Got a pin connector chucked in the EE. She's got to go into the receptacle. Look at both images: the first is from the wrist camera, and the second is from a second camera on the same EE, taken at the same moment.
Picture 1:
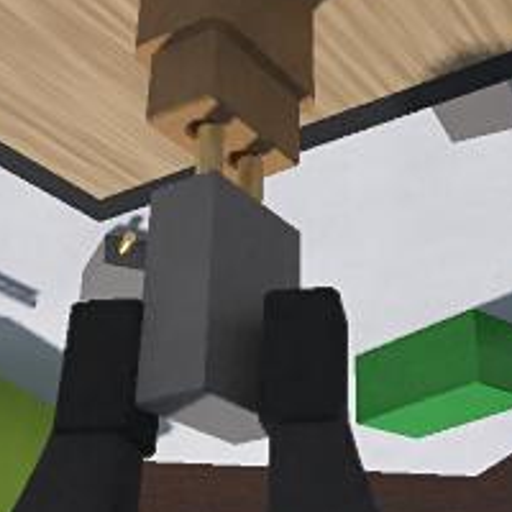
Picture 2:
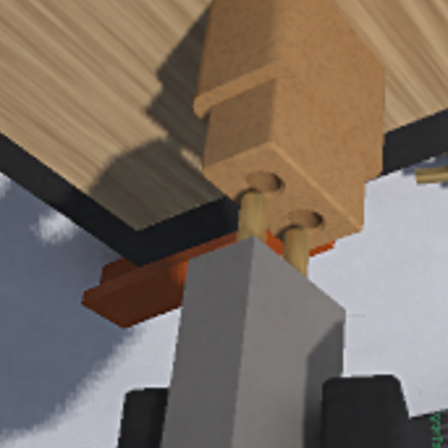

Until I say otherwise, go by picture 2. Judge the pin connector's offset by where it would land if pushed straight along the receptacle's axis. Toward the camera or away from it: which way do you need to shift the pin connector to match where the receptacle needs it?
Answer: Toward
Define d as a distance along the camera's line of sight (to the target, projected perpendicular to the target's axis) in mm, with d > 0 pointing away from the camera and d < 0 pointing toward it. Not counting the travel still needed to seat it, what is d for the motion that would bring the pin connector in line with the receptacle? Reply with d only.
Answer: -1.6
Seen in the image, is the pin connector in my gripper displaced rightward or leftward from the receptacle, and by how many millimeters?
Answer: Leftward, 0.8 mm
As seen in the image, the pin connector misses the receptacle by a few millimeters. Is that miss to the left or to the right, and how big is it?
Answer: To the left, 0.8 mm
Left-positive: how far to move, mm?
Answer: -0.8 mm
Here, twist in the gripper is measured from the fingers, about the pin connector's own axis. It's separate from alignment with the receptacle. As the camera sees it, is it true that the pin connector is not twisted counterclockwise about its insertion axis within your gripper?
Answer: No
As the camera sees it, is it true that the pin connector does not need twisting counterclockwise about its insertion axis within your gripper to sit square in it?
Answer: Yes
